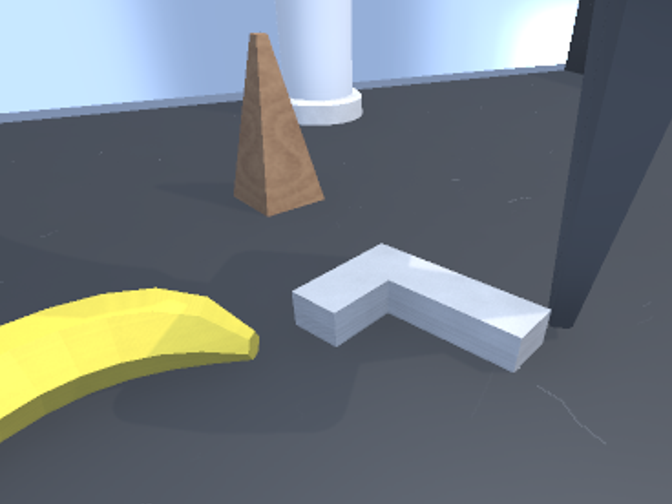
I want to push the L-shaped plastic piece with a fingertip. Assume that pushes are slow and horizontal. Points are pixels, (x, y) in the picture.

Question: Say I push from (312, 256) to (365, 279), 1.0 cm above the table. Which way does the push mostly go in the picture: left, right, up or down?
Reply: right

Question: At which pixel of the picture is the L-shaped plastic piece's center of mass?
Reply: (413, 301)

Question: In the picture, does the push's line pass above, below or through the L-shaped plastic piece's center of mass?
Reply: Through it

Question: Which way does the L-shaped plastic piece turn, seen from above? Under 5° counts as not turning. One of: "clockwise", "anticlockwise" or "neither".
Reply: neither
